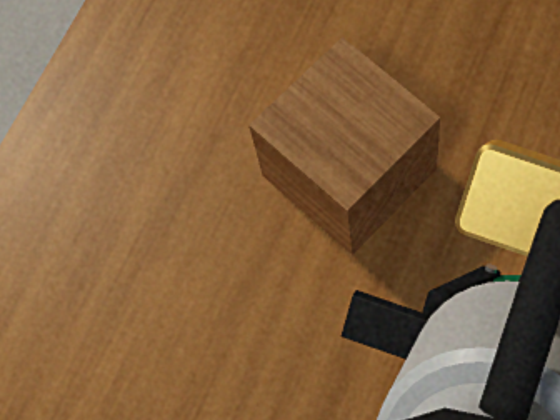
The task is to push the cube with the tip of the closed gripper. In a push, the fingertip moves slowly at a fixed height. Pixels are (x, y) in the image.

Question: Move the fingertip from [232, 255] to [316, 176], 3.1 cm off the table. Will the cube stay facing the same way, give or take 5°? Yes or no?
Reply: Yes
